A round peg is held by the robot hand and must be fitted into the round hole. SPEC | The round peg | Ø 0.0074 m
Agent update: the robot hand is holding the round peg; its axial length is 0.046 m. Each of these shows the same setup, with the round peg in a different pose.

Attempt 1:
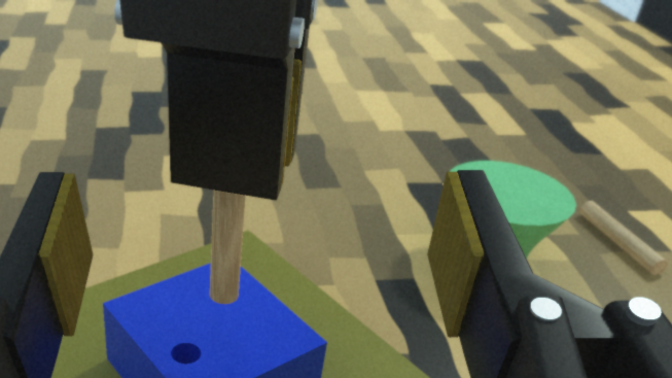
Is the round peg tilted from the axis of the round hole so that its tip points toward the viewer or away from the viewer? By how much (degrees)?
0.0°

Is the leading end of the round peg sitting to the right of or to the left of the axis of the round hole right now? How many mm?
Right, 9 mm

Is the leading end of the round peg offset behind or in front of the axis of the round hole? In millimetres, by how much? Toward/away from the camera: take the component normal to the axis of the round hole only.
Behind, 2 mm

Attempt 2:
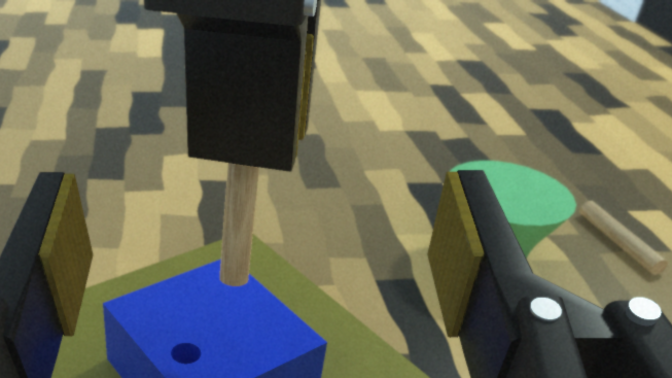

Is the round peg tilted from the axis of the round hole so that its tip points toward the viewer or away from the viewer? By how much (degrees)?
Toward, 6.4°

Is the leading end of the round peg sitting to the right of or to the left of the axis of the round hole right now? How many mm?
Right, 12 mm

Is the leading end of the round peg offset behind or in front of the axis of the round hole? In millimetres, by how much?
Behind, 6 mm

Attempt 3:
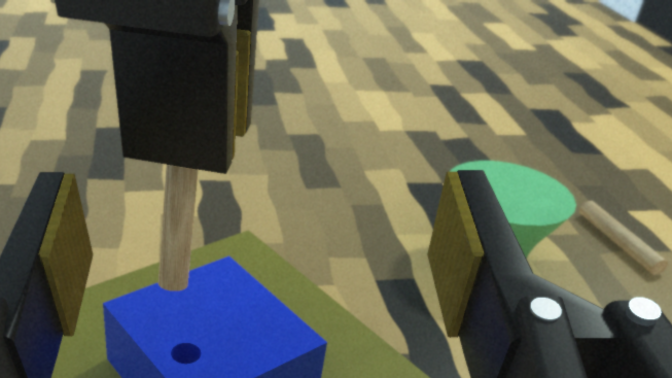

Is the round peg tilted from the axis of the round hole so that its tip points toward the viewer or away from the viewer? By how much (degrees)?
Toward, 9.5°

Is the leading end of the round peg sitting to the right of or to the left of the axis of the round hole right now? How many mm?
Left, 3 mm

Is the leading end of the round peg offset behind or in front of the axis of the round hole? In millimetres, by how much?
Behind, 1 mm

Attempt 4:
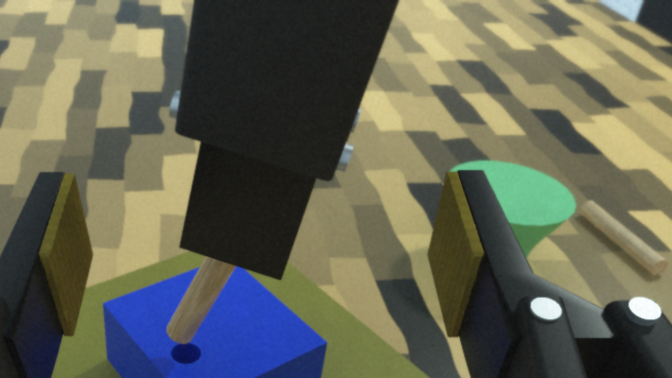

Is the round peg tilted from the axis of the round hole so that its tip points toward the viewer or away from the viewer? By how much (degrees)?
Away, 7.4°

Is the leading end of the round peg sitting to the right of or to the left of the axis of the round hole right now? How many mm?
Left, 2 mm

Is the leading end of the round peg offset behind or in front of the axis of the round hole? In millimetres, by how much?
0 mm

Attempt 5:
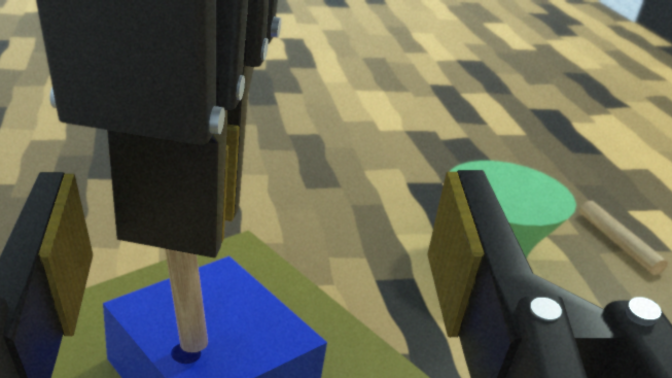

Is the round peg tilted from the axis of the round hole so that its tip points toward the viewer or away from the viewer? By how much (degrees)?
Toward, 3.5°

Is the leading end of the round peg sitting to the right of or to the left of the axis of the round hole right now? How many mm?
Right, 2 mm

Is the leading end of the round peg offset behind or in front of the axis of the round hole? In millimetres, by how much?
0 mm

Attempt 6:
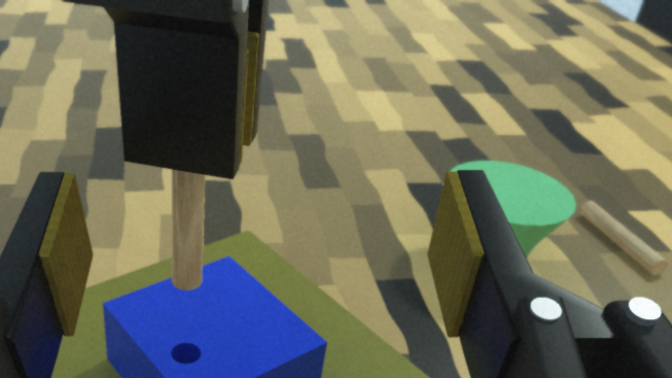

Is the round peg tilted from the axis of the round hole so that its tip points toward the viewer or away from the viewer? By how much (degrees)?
0.0°

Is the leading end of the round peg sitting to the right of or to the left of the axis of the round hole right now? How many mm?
0 mm

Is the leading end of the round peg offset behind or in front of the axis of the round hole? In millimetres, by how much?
0 mm

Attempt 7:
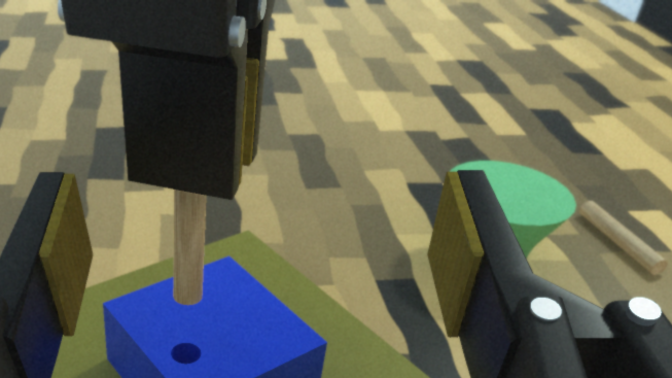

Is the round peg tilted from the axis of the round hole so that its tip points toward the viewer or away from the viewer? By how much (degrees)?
Toward, 1.1°

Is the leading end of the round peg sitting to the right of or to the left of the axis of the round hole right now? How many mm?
0 mm

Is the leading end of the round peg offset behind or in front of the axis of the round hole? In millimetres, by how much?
Behind, 2 mm

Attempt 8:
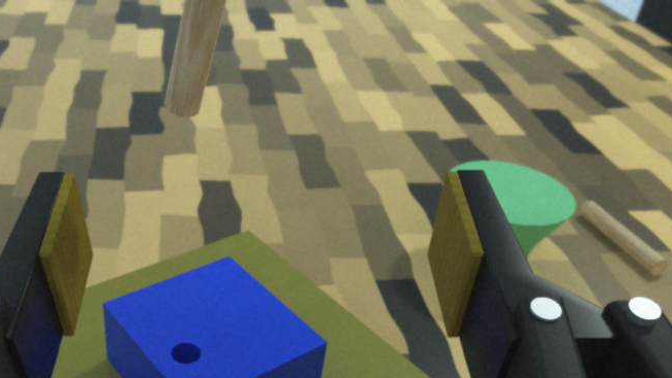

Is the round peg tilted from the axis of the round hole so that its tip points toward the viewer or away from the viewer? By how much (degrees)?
Away, 12.2°

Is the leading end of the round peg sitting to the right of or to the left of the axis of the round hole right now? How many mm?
Left, 2 mm

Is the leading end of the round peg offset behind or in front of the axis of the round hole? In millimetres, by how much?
Behind, 1 mm
